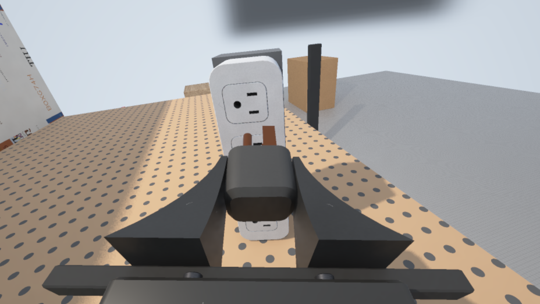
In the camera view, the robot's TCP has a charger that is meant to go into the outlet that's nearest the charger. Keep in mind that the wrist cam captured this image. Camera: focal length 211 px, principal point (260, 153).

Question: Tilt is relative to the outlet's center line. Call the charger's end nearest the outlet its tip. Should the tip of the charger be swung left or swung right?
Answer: It should be swung right.
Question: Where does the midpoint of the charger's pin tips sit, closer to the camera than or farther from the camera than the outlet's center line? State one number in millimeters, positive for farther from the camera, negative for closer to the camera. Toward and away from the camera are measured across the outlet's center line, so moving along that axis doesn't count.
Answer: 3.7
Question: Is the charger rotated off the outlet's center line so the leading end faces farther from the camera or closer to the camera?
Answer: closer
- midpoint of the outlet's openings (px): (245, 104)
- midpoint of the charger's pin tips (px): (258, 135)
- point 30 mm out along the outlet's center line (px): (241, 119)
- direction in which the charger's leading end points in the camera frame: [-0.03, -0.73, 0.69]
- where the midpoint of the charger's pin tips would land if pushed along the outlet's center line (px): (260, 112)
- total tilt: 17°
